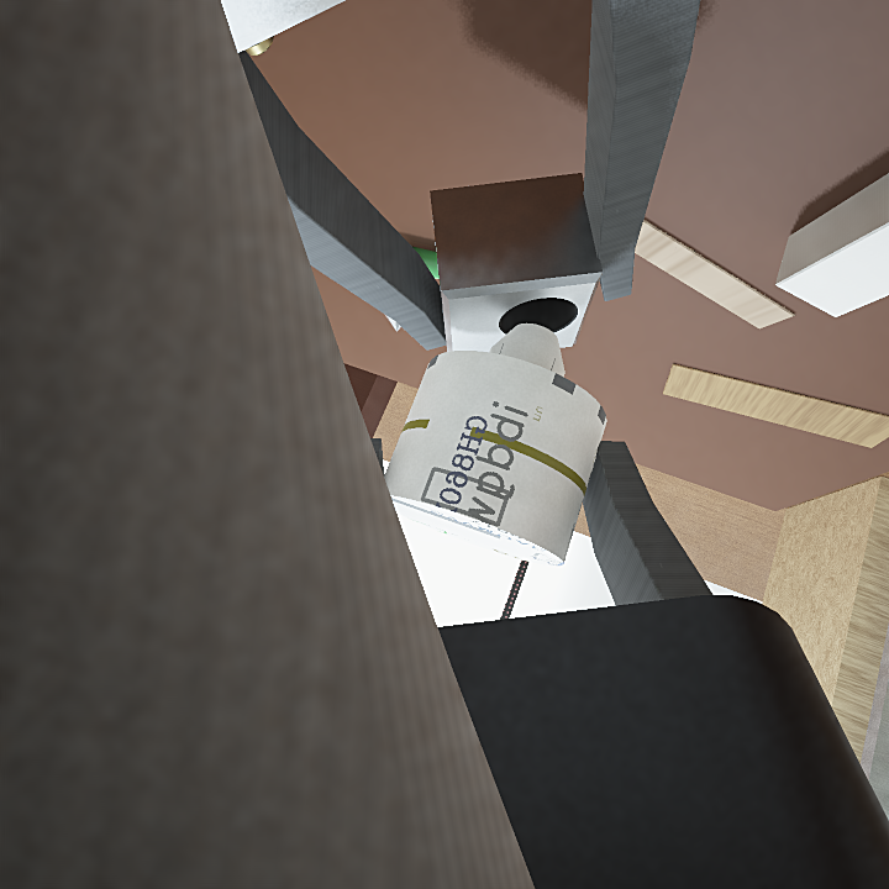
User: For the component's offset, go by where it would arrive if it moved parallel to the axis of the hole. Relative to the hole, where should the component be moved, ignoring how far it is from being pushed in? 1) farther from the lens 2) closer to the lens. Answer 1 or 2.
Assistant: 1

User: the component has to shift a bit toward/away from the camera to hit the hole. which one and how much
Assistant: away, 2.6 mm

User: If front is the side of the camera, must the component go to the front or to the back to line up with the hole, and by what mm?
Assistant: To the back, 2.6 mm.

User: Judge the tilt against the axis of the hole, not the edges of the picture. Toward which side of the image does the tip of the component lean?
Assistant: Right

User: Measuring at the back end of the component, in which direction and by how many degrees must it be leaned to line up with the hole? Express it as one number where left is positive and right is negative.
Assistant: -25.3°

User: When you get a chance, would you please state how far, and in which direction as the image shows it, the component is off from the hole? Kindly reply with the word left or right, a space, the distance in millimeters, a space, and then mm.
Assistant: left 1.4 mm

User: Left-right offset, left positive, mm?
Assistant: 1.4 mm
